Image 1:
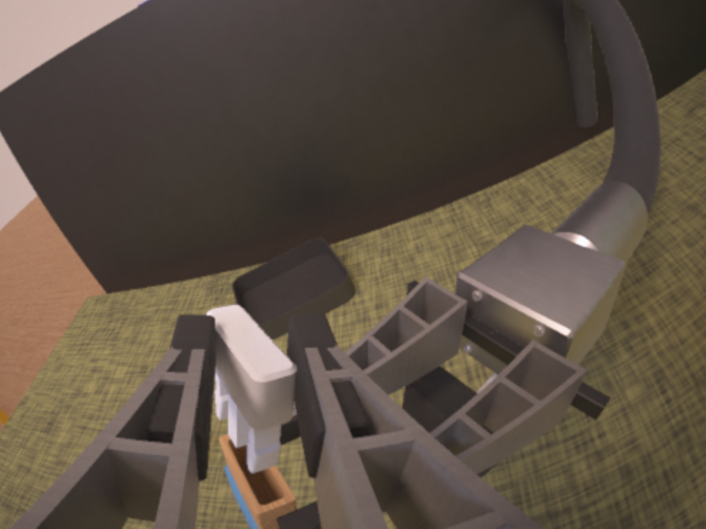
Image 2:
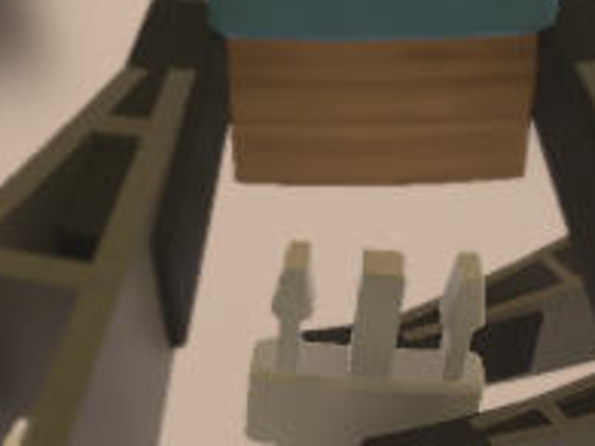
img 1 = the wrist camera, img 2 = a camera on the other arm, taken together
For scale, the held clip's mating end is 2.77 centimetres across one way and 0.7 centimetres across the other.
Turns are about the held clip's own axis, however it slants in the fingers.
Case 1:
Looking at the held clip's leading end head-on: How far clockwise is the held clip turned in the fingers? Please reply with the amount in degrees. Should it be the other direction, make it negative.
+22
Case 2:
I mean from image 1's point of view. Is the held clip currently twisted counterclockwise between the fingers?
Yes
